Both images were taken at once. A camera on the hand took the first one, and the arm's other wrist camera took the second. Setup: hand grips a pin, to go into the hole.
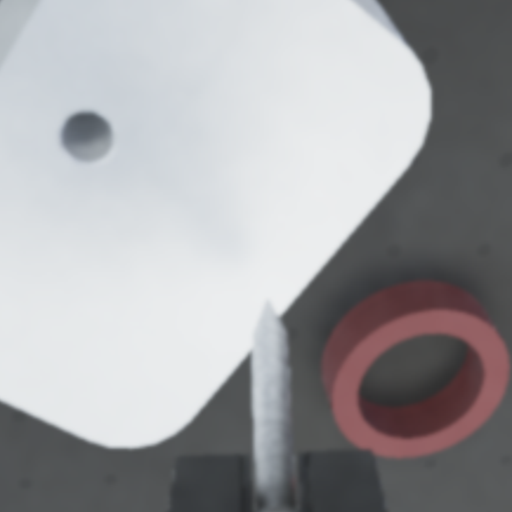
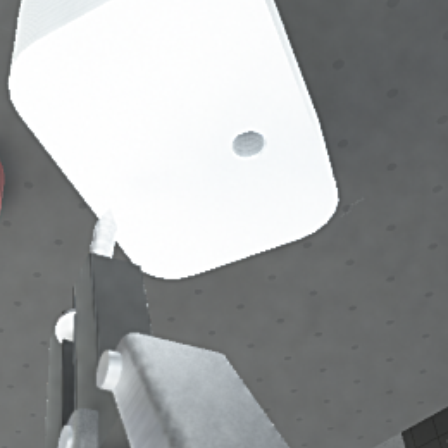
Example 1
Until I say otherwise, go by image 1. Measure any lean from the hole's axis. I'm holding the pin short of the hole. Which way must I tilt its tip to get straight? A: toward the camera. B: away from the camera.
B
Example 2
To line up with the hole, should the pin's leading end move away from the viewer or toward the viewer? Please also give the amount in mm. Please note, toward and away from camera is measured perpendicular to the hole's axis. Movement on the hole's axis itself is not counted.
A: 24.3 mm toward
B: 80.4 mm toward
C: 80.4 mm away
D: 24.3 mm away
A
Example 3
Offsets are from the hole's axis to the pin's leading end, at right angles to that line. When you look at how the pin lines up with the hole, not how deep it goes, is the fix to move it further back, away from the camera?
No
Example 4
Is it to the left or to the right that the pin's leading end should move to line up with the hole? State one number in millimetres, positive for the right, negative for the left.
-17.7
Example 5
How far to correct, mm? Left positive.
17.7 mm
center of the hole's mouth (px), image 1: (87, 138)
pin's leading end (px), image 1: (267, 300)
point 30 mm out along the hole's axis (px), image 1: (103, 266)
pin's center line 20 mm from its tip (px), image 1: (272, 411)
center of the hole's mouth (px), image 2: (248, 145)
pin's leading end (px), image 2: (109, 209)
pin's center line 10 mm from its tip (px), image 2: (104, 235)
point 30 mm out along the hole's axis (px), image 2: (267, 255)
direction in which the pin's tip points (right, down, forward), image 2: [0.13, -0.68, 0.72]
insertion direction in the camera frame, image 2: [0.02, -0.81, 0.58]
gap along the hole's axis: 6.2 mm
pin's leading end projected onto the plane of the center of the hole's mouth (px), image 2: (110, 189)
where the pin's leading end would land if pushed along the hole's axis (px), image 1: (260, 276)
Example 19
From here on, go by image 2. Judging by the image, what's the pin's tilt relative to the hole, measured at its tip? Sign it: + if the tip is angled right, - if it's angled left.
5°
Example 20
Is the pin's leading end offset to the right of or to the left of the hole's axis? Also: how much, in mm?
29.2 mm left
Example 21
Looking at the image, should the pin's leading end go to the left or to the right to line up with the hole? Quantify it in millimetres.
29.2 mm right
